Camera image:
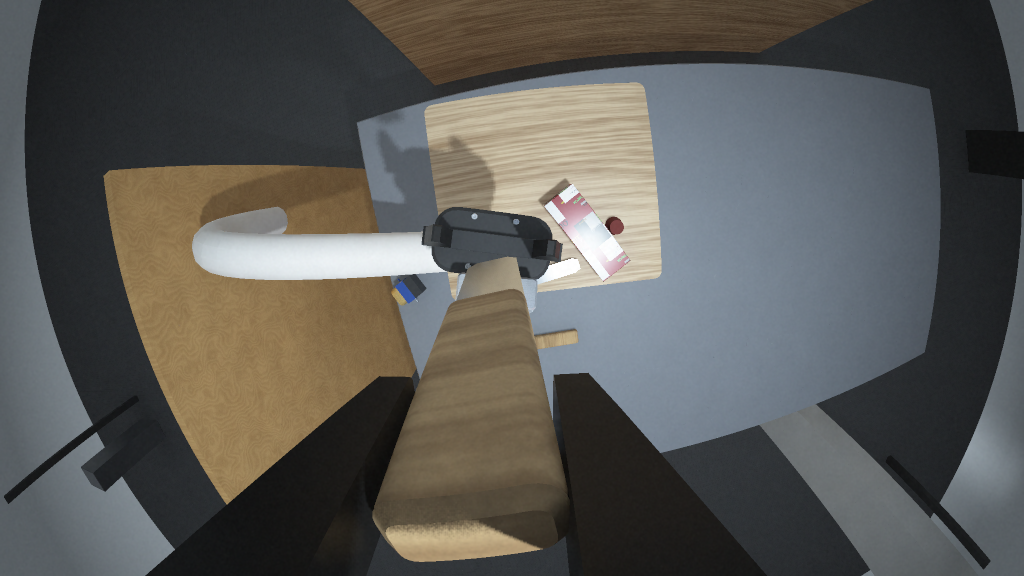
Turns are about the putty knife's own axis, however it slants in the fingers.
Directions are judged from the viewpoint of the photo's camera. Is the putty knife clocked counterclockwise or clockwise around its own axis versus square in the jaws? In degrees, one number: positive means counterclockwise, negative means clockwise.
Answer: 10

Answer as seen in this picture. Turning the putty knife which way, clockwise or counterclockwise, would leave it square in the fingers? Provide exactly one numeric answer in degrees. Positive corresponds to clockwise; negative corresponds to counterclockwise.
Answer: 10

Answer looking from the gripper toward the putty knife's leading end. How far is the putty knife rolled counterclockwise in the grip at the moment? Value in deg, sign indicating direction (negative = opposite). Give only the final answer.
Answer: 10
